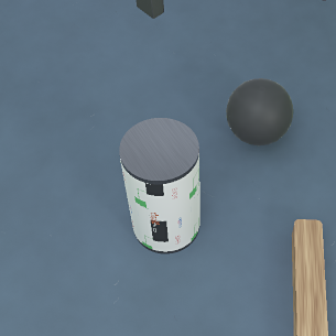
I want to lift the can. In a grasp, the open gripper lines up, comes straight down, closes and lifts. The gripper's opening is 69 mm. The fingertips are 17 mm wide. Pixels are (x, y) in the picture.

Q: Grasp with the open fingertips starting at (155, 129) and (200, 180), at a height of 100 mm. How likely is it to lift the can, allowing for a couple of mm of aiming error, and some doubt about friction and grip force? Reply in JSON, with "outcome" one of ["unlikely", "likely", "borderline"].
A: {"outcome": "likely"}
